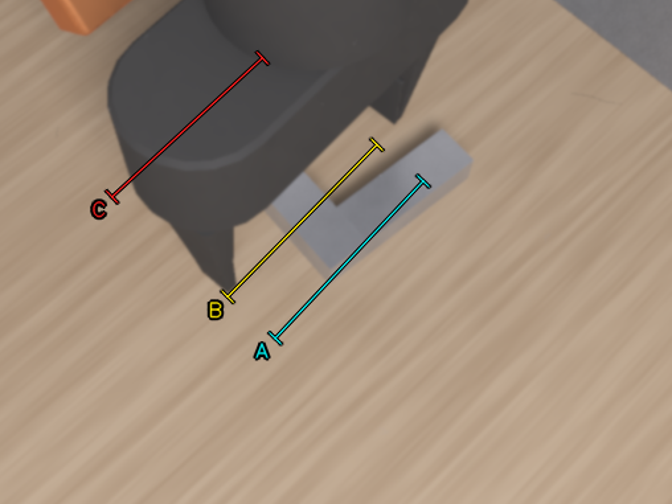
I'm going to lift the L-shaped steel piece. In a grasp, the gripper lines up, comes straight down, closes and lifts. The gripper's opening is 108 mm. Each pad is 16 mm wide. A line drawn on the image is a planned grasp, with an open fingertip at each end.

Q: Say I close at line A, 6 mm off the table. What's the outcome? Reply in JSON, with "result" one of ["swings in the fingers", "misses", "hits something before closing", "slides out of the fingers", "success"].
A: {"result": "hits something before closing"}
